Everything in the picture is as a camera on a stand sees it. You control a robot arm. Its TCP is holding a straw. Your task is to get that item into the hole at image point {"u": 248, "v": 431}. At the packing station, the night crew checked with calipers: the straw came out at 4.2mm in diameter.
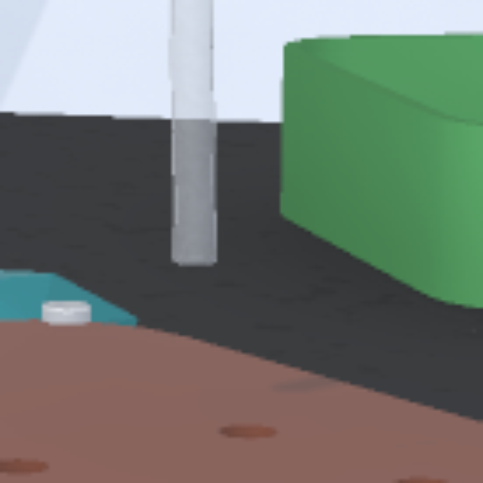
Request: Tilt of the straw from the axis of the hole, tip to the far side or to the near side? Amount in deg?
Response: Far side, 1 degree

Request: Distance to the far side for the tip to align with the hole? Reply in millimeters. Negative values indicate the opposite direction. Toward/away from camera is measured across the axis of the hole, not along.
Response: -10

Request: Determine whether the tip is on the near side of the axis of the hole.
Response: No

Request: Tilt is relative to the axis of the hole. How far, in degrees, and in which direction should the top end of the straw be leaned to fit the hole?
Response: 2° to the right

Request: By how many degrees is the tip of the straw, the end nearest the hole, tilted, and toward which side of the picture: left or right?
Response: 2° to the right

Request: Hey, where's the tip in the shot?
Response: [195, 260]

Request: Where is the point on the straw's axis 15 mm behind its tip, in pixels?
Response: [192, 111]

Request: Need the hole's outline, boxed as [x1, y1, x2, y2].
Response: [217, 425, 278, 438]

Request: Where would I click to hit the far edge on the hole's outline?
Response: [248, 425]

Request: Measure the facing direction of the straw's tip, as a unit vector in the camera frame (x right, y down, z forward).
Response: [-0.02, 0.96, 0.27]

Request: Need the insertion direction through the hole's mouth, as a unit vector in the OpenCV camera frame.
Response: [-0.05, 0.97, 0.25]

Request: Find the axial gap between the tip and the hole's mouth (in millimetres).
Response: 15 mm

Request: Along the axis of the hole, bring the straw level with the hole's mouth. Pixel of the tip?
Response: [193, 408]

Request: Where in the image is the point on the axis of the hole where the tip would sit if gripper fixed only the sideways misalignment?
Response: [250, 280]

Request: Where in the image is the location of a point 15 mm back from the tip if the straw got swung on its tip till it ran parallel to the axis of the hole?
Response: [197, 110]
